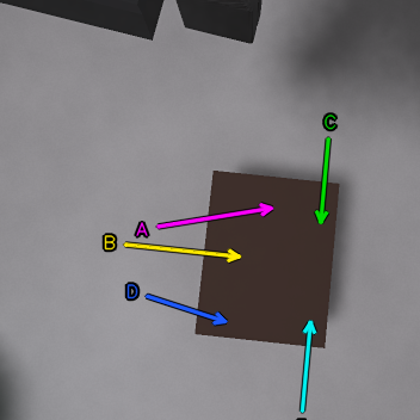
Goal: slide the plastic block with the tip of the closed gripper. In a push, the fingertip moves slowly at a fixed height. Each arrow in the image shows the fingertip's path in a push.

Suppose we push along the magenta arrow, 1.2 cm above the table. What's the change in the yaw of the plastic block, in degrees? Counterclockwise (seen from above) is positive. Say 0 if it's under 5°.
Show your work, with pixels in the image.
The push goes from [158, 226] to [271, 208].
In the image, it goes mostly right.
The center of mass is at [265, 259].
The push's line passes above the center of mass.
Pushing right, above the center of mass, turns it clockwise.
Answer: -39
